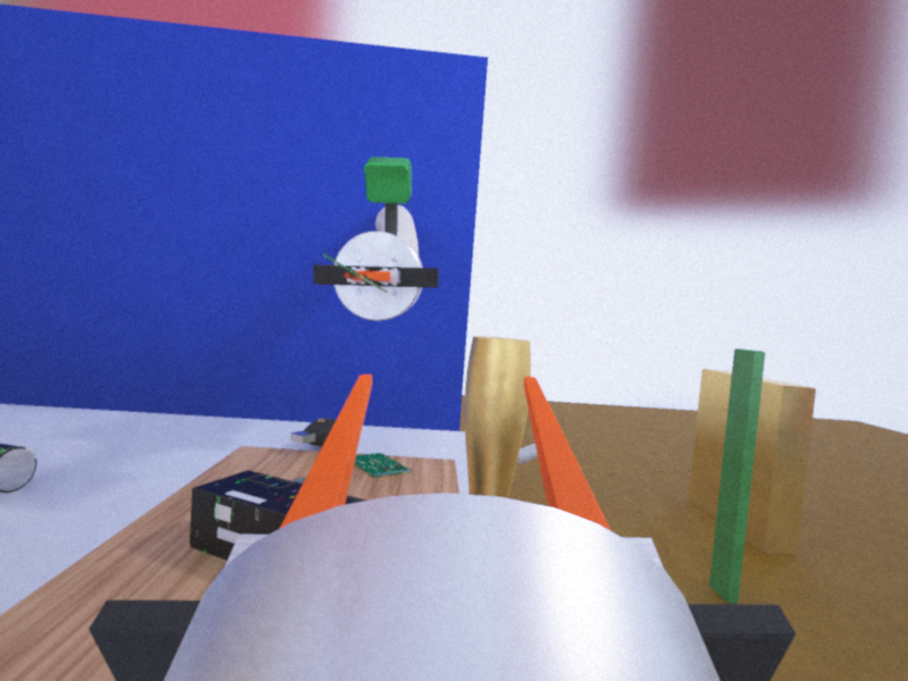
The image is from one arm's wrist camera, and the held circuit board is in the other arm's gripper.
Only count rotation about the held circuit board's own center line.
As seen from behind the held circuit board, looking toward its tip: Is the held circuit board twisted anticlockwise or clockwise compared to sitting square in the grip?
anticlockwise
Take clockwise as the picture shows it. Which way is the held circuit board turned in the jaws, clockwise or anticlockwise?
clockwise
